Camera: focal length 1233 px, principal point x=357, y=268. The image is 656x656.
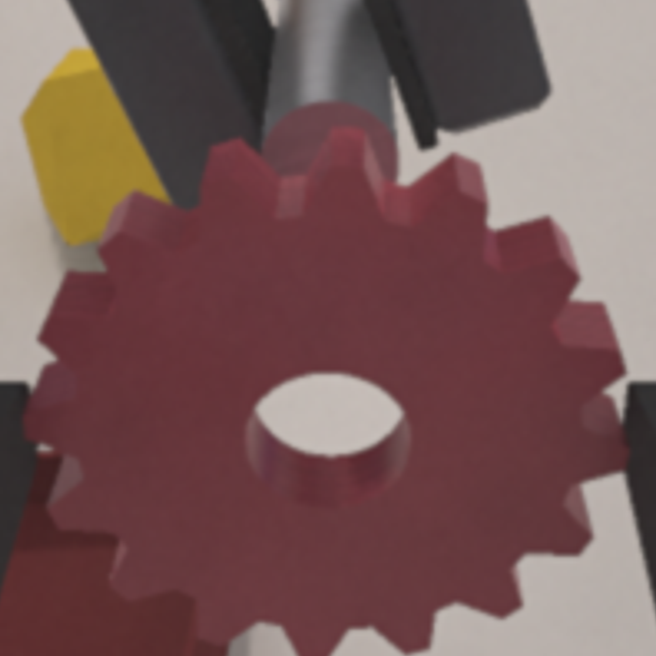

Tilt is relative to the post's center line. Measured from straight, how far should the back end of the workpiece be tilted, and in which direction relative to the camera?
3°, away from the camera

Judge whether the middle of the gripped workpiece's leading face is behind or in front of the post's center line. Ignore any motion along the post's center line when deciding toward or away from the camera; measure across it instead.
behind

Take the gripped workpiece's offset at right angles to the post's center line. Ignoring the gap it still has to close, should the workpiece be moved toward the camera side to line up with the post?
Yes
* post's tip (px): x=330, y=165
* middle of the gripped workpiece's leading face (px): x=330, y=392
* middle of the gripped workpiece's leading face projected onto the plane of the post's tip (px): x=330, y=309
